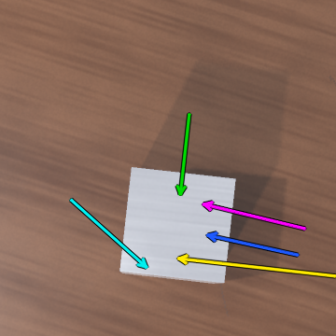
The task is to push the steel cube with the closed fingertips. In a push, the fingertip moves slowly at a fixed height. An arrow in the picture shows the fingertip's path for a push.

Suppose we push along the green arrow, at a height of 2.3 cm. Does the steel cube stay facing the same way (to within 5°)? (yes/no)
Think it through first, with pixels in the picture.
The push goes from (189, 114) to (180, 193).
In the picture, it goes mostly down.
The center of mass is at (175, 229).
The push's line passes through the center of mass.
Pushing down, through the center of mass, slides it with almost no turn.
Answer: yes
